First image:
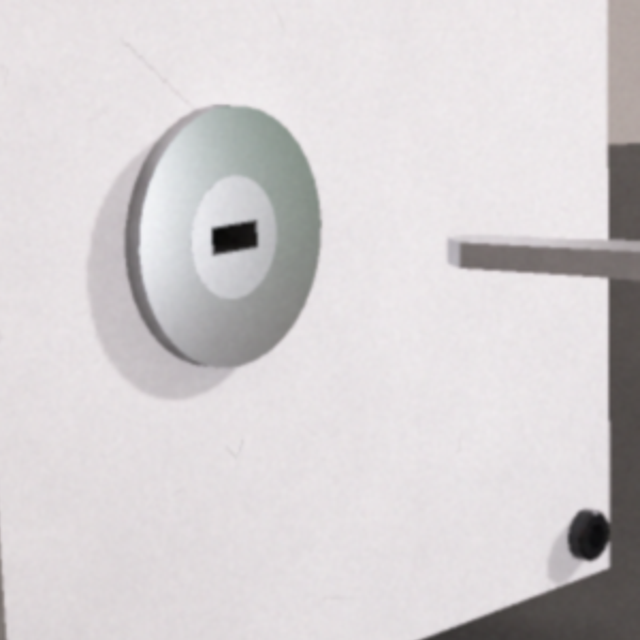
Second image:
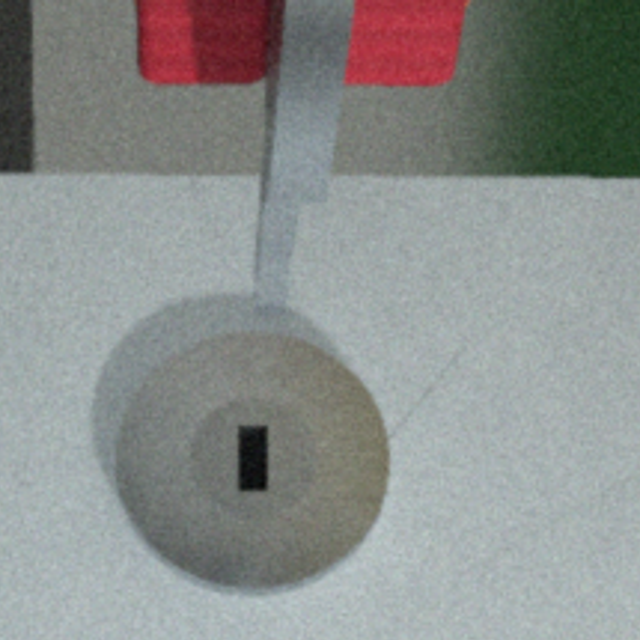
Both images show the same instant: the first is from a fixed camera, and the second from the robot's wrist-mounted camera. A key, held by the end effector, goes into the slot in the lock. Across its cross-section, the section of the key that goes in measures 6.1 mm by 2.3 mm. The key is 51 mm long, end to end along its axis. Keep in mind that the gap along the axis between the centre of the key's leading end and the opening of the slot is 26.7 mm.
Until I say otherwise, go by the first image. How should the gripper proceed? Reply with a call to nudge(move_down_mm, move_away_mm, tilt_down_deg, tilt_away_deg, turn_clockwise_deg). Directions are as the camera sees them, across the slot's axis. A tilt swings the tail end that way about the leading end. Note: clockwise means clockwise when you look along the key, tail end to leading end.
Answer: nudge(0.1, 0.1, 0, 0, 0)
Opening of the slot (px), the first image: (234, 237)
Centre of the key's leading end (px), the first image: (453, 249)
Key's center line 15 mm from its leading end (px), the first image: (599, 257)
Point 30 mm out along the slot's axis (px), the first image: (484, 252)
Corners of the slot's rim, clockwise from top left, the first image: (210, 227), (256, 219), (257, 247), (211, 256)
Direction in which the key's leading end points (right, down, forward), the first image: [-0.63, -0.12, 0.77]
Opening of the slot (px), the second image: (252, 457)
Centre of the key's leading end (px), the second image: (268, 306)
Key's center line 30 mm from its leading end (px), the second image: (295, 37)
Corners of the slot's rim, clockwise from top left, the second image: (238, 425), (267, 425), (267, 490), (237, 490)
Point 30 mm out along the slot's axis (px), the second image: (269, 283)
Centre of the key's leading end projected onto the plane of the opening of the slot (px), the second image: (253, 457)
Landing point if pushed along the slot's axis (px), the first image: (234, 236)
